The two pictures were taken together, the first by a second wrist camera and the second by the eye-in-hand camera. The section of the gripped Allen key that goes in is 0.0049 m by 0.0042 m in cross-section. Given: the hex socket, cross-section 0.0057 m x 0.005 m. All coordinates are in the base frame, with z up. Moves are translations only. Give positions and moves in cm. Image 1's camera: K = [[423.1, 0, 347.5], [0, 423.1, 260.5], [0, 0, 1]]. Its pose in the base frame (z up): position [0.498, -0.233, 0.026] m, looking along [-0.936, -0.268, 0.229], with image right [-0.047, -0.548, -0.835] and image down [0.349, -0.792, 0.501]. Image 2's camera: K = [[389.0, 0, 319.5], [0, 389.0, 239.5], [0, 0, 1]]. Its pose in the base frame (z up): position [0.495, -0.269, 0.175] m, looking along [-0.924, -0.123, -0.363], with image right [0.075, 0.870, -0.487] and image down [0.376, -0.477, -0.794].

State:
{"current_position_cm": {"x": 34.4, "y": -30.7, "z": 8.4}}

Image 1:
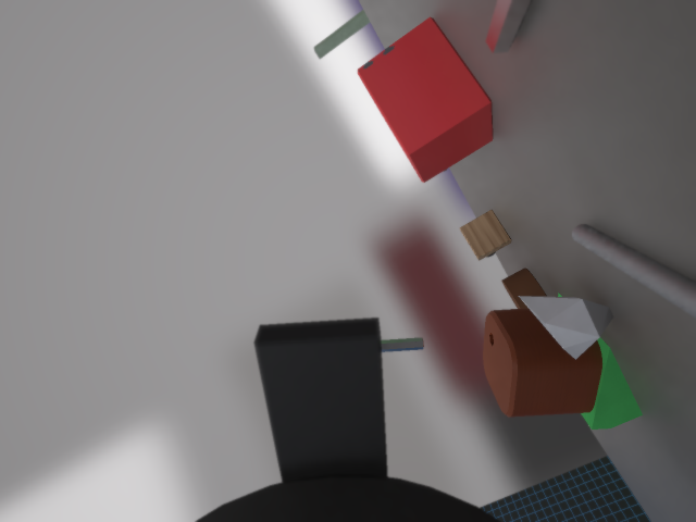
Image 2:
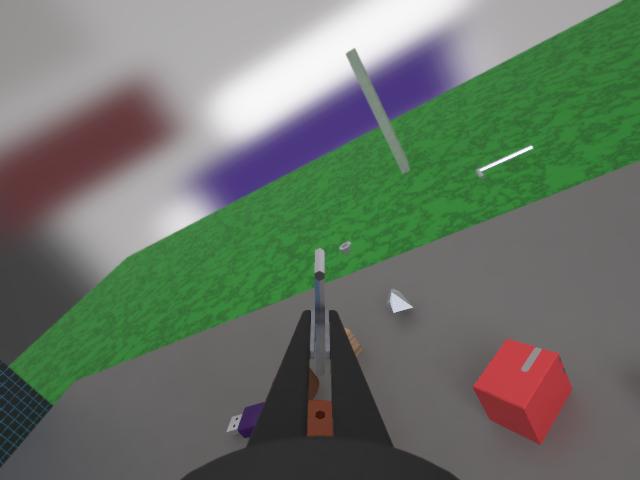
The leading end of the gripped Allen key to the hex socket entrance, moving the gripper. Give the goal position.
{"x": 34.3, "y": -32.1, "z": 6.0}

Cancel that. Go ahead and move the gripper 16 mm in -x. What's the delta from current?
{"x": -1.6, "y": 0.0, "z": 0.0}
